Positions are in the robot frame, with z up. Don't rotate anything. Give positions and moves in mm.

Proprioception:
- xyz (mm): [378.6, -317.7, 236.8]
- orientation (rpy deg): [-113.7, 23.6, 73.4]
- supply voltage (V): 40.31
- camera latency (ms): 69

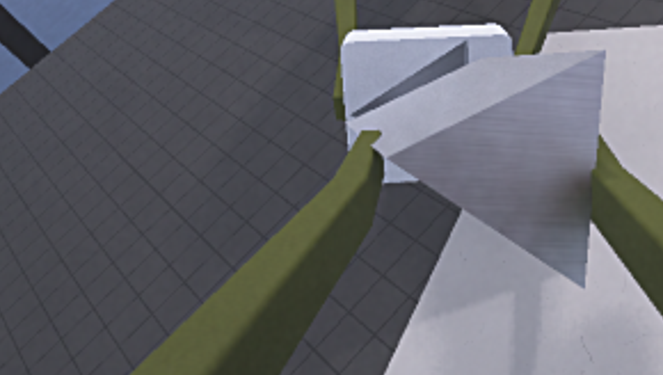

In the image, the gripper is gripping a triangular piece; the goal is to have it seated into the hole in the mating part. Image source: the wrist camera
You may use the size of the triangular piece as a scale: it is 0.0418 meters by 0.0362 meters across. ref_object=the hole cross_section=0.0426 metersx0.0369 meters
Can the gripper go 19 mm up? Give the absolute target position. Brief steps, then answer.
Now at [378.6, -317.7, 236.8]
Move by [0.0, 0.0, 19.0]
x: 378.6 + 0.0 = 378.6
y: -317.7 + 0.0 = -317.7
z: 236.8 + 19.0 = 255.8
Answer: [378.6, -317.7, 255.8]
